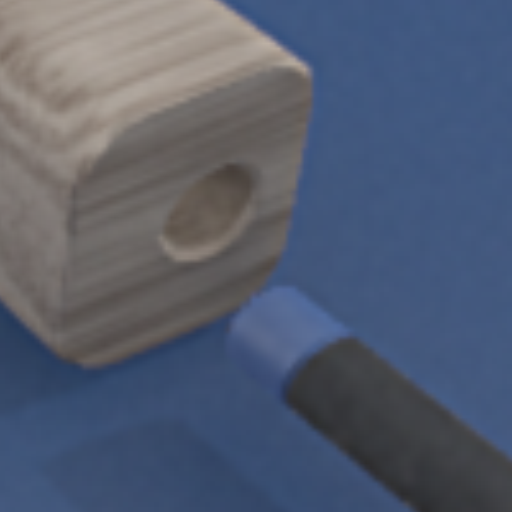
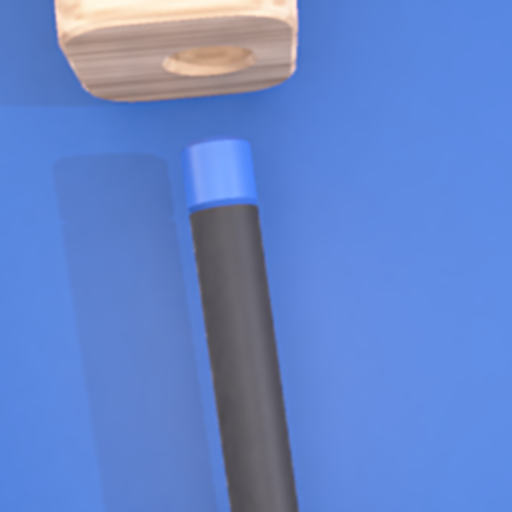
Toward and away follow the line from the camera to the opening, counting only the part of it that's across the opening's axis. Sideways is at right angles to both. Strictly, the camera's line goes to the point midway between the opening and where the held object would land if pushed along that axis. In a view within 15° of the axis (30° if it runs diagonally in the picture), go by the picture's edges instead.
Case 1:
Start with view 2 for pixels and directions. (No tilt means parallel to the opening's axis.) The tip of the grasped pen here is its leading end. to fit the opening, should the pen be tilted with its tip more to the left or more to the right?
right
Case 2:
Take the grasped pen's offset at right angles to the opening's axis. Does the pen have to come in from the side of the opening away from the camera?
Yes
